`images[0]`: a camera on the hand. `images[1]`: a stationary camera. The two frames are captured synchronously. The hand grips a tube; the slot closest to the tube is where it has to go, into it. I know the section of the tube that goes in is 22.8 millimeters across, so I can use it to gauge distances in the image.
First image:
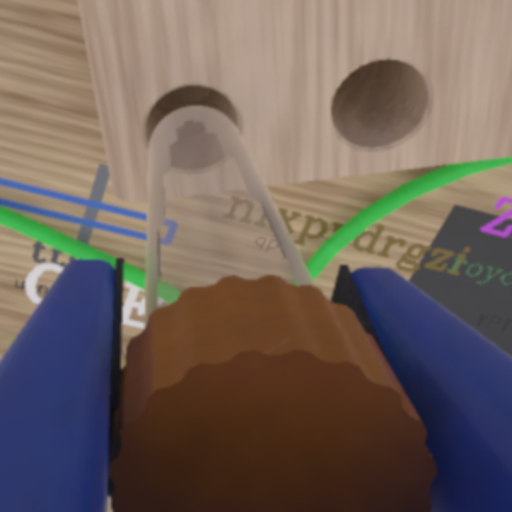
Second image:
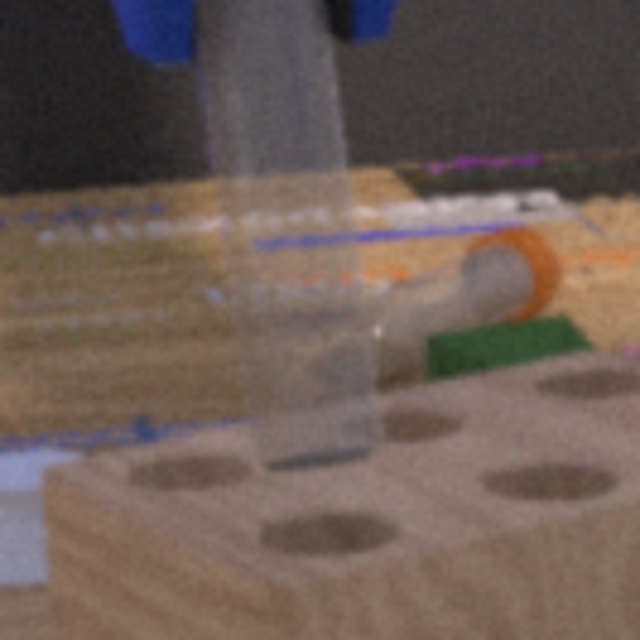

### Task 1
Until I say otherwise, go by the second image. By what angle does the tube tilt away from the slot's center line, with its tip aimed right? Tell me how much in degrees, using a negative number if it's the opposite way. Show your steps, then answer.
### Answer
Tip at [320, 459]
50 mm back along its center line: [280, 175]
If it were straight, that would be at [309, 177]
The difference has a component of 28.5 px left
At about 5.87 px/mm, that's 28.5 / 5.87 = 4.9 mm
Its back end leans asin(4.9 / 50) = 6° that way, so its tip points right
So: 6
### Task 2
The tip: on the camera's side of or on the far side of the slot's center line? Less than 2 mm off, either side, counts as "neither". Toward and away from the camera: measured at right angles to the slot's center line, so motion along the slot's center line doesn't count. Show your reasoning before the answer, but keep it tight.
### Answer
The second image: tip at [320, 459], slot at [327, 532]
The first image: tip at [195, 150], slot at [192, 130]
Let g be the gap along the axis, d the offset away from the second image's camera, and s the offset to the right in the second image
s ≈ -0.8 mm
In the second image it looks 12.8 mm out along the axis: 0.95 g + 0.31 d = 12.8
In the first image it looks 4.9 mm out along the axis: 0.44 g - 0.73 d + 0.53 s = 4.9
Solving: g = 13.2 mm, d = 0.7 mm
So: neither
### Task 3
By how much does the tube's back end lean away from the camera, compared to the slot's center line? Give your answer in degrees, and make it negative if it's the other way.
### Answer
9
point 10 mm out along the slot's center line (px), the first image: [195, 147]
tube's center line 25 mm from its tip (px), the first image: [203, 185]
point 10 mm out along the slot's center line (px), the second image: [325, 477]
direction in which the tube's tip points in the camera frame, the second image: [0.15, 0.98, 0.14]
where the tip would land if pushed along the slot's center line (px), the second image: [322, 531]
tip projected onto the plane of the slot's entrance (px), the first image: [191, 127]
